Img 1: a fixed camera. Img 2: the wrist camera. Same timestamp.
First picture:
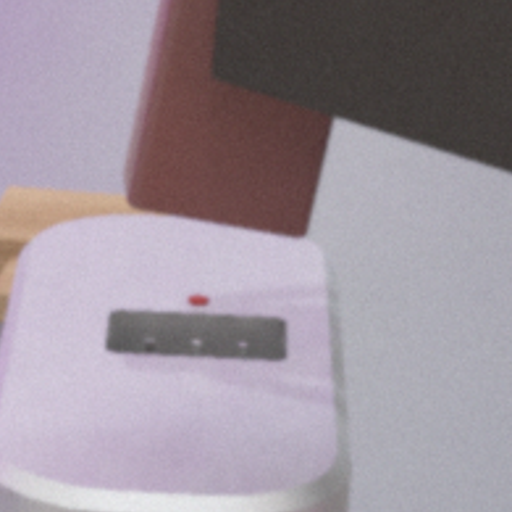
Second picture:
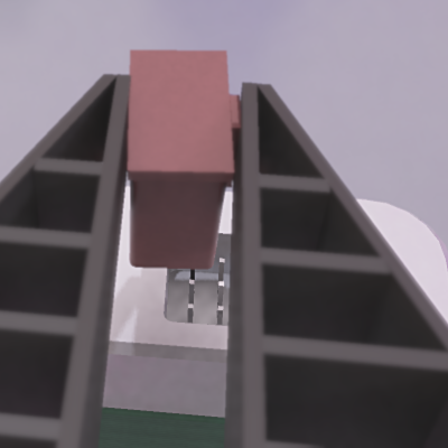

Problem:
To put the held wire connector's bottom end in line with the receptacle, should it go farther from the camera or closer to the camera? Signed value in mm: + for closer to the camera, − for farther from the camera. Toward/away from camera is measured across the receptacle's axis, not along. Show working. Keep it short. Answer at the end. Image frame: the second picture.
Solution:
The second picture: bottom at (170, 217), receptacle at (206, 276)
The first picture: bottom at (212, 207), receptacle at (196, 334)
Let g be the gap along the axis, d the offset away from the second picture's camera, and s the offset to the right in the second picture
s ≈ -5.2 mm
In the second picture it looks 7.4 mm out along the axis: 0.6 g + 0.8 d + 0.02 s = 7.4
In the first picture it looks 10.9 mm out along the axis: 0.94 g - 0.01 d + 0.35 s = 10.9
Solving: g = 13.5 mm, d = -0.8 mm
Answer: -0.8
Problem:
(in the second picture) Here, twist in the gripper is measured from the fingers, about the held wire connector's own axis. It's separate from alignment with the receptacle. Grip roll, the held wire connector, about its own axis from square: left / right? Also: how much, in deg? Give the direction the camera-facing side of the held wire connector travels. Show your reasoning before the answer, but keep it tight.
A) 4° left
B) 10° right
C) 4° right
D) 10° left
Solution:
Across its bottom, its midline runs from (129, 216) to (211, 217)
Square in the fingers, that would run from (129, 213) to (211, 220)
So it's rolled about 4° right
Answer: C
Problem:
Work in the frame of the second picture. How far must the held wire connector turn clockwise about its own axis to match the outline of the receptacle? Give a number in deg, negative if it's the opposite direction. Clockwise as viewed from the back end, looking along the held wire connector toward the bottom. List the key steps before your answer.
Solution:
Across its bottom, its midline runs from (129, 216) to (211, 217)
Matched to the receptacle, that would run from (129, 213) to (211, 220)
So it's rolled about 4° counterclockwise
Answer: 4
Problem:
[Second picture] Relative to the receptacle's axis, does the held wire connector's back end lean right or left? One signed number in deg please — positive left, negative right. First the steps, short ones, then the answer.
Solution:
Bottom at (170, 217)
20 mm back along its center line: (177, 129)
If it were straight, that would be at (171, 108)
The difference has a component of 7.0 px right
At about 8.55 px/mm, that's 7.0 / 8.55 = 0.8 mm
Its back end leans asin(0.8 / 20) = 2° that way, so its bottom points left
Answer: -2
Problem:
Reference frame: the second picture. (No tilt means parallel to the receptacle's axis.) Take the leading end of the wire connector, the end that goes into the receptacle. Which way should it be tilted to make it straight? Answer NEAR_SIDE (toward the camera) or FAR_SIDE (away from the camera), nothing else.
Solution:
NEAR_SIDE
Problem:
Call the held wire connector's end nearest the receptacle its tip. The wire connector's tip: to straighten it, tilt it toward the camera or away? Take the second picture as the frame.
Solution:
Toward, by 9°.
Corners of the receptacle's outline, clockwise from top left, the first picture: (109, 308), (286, 317), (288, 361), (103, 352)
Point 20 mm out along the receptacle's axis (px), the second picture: (211, 182)
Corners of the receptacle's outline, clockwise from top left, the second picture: (170, 230), (247, 234), (247, 327), (163, 321)
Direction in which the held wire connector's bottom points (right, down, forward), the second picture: [0.04, 0.59, 0.81]
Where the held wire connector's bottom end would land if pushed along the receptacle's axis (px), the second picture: (170, 278)
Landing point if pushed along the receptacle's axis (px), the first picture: (204, 355)
